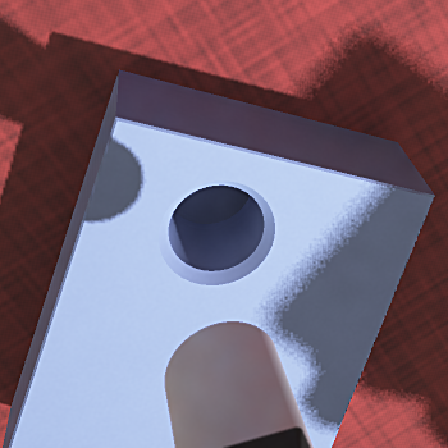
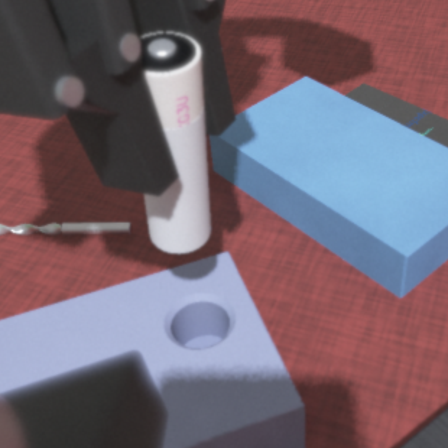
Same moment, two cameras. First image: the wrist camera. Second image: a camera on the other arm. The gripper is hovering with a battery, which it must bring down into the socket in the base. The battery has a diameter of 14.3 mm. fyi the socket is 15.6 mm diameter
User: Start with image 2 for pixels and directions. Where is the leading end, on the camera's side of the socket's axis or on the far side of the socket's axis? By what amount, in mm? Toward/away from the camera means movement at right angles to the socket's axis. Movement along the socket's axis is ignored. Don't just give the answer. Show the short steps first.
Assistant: Image 2: leading end at (180, 231), socket at (199, 320)
Image 1: leading end at (221, 369), socket at (217, 234)
Let g be the gap along the axis, d the offset away from image 2's camera, and s the offset to the right in image 2
s ≈ -1.1 mm
In image 2 it looks 21.2 mm out along the axis: 0.64 g + 0.77 d = 21.2
In image 1 it looks 15.9 mm out along the axis: 0.53 g - 0.5 d - 0.68 s = 15.9
Solving: g = 30.6 mm, d = 2.1 mm
=> Far side, 2.1 mm
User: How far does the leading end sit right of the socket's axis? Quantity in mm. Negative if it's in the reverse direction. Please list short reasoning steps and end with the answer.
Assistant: Leading end at (180, 231), socket at (199, 320)
Gap along the axis ≈ 30.5 mm
Pushed straight in, it lands at (194, 315)
Its miss has a component of 4.3 px left
Scale that way ≈ 3.84 px/mm
Offset = 4.3 / 3.84 = 1.1 mm
=> -1.1
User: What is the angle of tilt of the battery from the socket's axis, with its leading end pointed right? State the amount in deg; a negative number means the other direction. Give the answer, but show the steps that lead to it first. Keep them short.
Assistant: Leading end at (180, 231)
50 mm back along its center line: (162, 51)
If it were straight, that would be at (148, 41)
The difference has a component of 11.8 px right
At about 5.31 px/mm, that's 11.8 / 5.31 = 2.2 mm
Its back end leans asin(2.2 / 50) = 3° that way, so its leading end points left
=> -3
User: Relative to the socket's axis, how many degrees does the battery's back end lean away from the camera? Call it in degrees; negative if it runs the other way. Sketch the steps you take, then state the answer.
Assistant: If it were straight, the battery would be seen about 47° from end-on
It's seen about 42° from end-on
Its back end leans 47 - 42 = 5° towards the camera, so its leading end points away from the camera
=> -5
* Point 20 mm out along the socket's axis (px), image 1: (231, 313)
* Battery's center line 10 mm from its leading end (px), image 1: (238, 431)
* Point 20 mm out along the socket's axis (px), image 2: (191, 267)
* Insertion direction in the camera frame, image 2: [0.06, 0.76, 0.65]
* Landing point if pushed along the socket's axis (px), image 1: (203, 235)
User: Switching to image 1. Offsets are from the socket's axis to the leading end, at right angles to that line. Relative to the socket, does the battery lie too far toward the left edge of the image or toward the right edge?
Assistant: It lies too far toward the left edge.
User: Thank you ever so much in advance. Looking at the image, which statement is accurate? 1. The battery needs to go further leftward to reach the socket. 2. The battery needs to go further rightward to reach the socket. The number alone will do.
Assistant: 2
